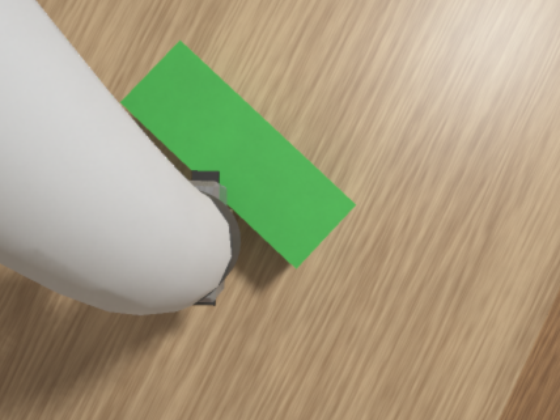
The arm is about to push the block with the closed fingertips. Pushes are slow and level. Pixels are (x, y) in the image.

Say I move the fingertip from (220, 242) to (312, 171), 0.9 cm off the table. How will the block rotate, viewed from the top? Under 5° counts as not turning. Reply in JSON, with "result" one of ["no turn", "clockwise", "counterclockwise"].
{"result": "counterclockwise"}

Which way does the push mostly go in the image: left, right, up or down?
right
